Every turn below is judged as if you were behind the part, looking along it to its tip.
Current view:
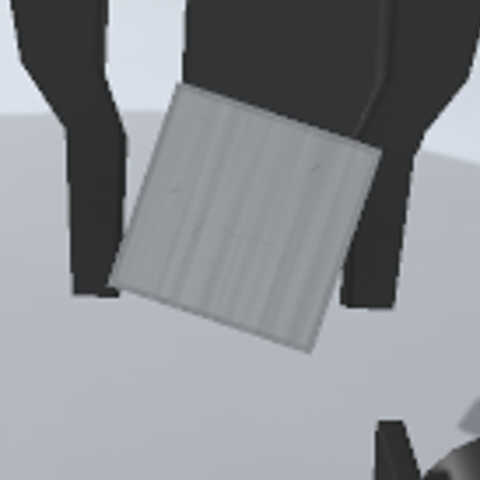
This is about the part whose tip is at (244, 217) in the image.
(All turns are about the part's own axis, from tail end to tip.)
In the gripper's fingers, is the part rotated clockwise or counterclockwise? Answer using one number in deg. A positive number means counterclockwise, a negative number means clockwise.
16.4
